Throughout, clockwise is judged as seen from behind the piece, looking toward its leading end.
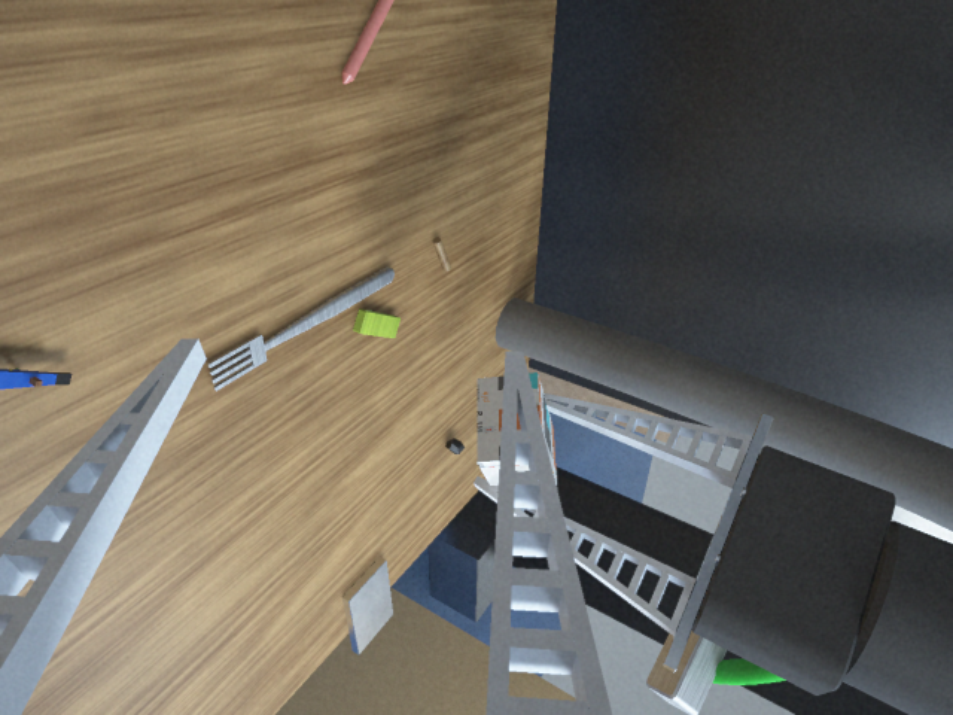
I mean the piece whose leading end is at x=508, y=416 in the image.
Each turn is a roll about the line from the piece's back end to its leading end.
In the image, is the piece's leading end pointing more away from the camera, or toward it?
toward
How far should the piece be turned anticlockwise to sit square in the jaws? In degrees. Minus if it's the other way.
30
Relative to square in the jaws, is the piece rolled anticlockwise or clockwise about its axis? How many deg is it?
clockwise, 30°
